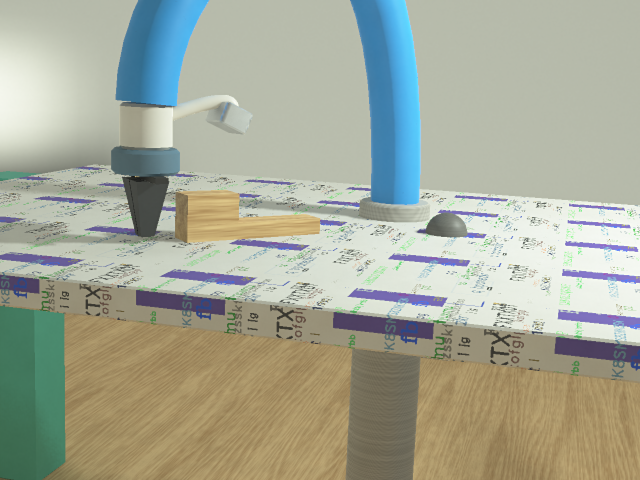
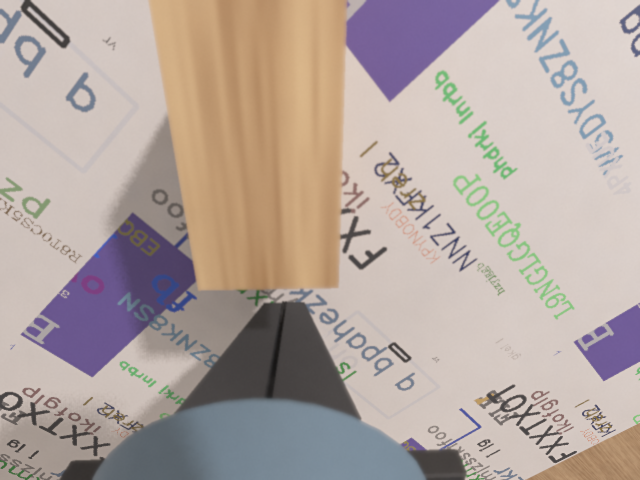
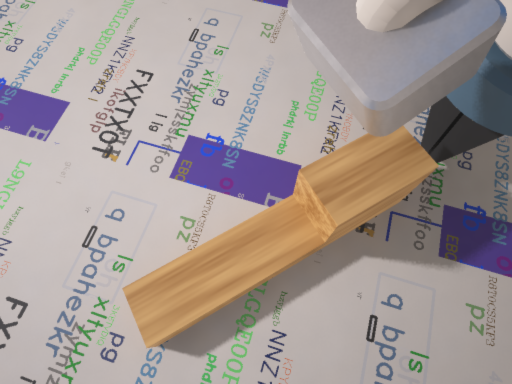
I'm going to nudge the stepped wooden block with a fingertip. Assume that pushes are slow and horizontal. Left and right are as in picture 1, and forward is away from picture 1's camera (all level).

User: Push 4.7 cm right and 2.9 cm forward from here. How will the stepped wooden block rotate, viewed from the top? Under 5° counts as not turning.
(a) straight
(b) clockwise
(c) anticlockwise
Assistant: a
